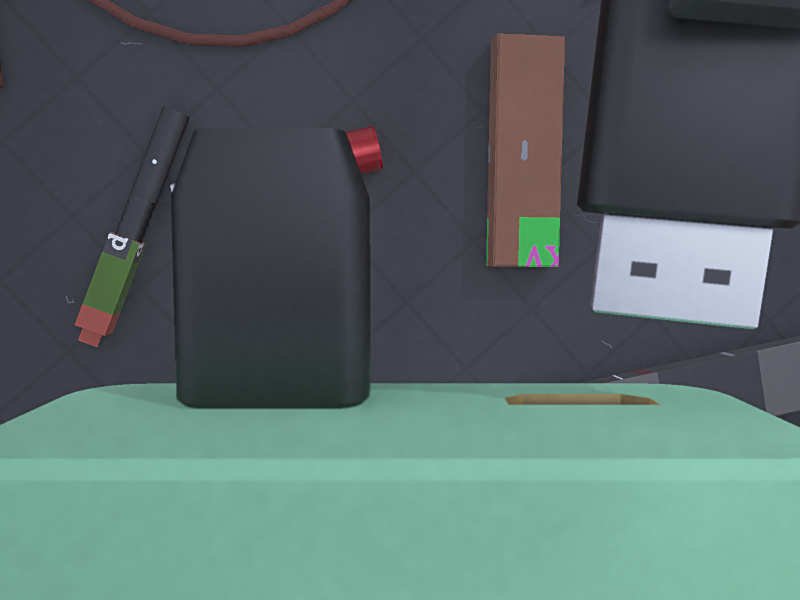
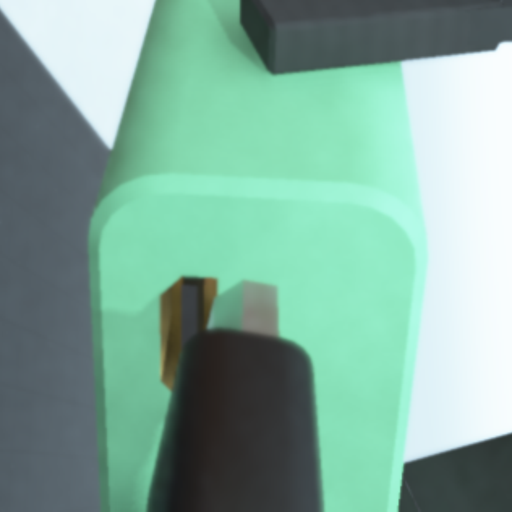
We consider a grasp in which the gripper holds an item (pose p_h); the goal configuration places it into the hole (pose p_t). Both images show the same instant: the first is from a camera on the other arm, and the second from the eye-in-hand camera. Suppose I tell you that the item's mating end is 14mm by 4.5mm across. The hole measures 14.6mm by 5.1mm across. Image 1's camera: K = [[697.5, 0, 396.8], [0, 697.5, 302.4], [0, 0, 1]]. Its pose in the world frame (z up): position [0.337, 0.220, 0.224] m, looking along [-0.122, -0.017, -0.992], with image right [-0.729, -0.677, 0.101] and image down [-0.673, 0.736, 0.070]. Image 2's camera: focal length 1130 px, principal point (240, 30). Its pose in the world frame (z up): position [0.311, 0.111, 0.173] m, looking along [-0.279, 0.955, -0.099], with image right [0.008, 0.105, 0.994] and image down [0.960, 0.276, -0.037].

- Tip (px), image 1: (668, 317)
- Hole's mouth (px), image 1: (578, 399)
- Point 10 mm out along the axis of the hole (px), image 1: (580, 298)
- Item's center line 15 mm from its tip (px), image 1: (691, 152)
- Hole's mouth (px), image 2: (188, 341)
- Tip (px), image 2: (230, 351)
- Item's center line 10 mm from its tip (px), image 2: (228, 441)
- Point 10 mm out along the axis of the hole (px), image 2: (176, 427)
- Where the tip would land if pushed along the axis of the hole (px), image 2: (237, 281)
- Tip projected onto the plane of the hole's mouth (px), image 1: (665, 409)

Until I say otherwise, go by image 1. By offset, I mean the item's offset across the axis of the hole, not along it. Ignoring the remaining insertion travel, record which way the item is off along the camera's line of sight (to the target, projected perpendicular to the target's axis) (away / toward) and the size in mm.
Toward, 2 mm

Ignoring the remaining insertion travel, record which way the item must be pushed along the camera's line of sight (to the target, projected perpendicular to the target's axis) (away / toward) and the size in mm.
Away, 2 mm

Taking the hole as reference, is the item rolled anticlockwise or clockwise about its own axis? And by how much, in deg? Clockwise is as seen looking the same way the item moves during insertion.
10° clockwise

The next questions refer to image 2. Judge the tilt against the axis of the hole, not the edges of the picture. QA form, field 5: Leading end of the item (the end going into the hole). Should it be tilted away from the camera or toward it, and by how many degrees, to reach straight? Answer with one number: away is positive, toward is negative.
-5°

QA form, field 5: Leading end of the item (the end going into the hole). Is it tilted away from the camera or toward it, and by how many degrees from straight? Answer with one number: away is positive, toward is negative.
5°
